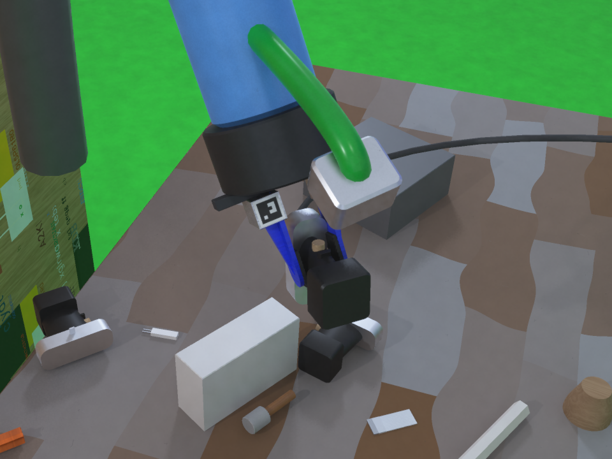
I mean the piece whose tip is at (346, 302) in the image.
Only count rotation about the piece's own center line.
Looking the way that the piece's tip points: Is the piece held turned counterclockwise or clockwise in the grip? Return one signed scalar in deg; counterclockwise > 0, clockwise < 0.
10.5
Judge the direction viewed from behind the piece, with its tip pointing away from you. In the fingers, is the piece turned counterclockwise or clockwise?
counterclockwise
